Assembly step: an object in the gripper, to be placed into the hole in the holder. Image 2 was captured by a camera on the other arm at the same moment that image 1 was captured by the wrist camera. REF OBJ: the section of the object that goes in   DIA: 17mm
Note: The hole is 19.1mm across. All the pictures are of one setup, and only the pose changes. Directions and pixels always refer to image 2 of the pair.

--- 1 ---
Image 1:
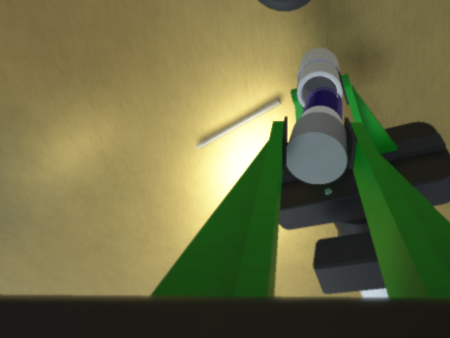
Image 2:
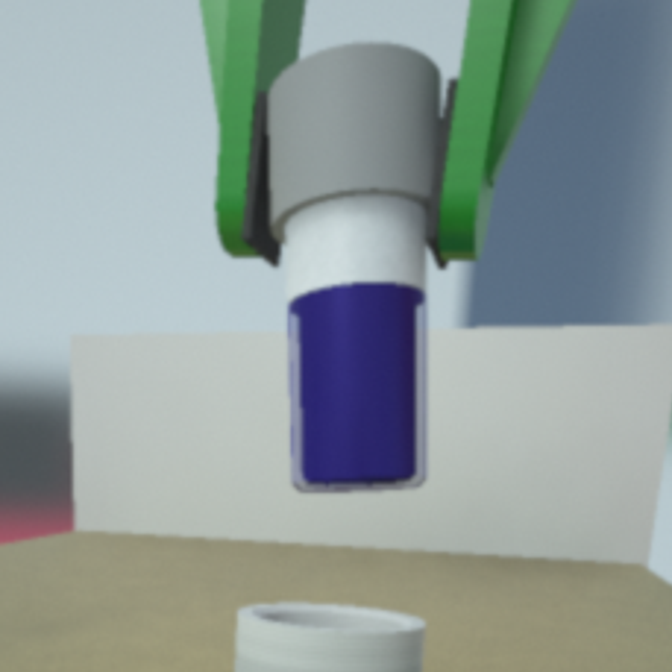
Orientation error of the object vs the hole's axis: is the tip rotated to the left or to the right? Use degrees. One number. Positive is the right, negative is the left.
5
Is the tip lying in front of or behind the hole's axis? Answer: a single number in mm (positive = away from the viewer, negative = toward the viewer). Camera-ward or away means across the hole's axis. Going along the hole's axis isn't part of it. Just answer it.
1
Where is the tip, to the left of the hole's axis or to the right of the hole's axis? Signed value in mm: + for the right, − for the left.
2
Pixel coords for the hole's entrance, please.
[330, 616]

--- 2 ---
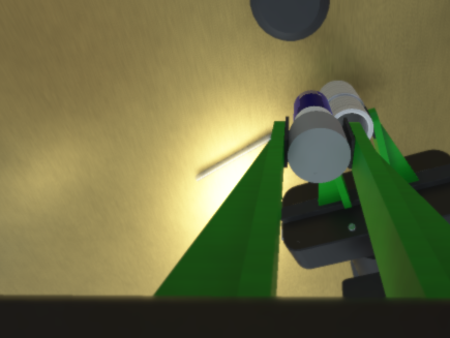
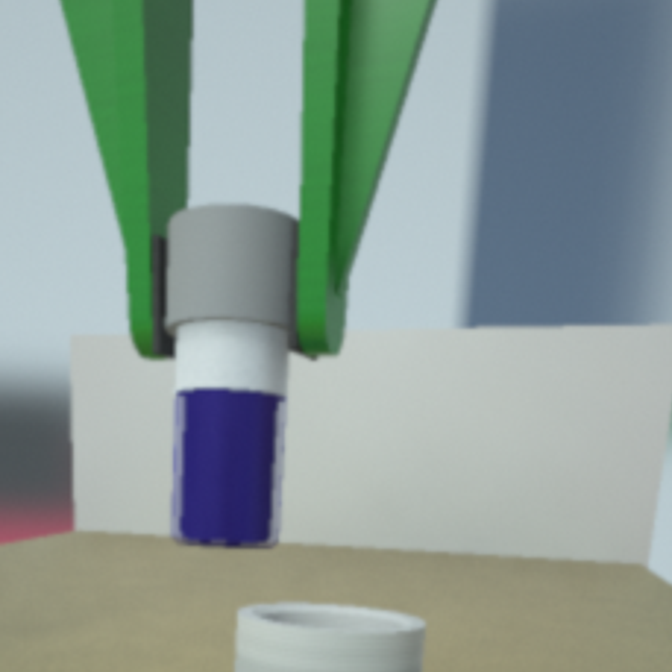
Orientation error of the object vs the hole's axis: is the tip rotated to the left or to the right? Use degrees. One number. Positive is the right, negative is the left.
0
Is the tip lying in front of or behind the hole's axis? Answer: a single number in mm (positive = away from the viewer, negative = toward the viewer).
22
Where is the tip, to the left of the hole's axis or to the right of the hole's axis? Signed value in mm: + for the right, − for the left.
-16
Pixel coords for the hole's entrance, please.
[330, 616]
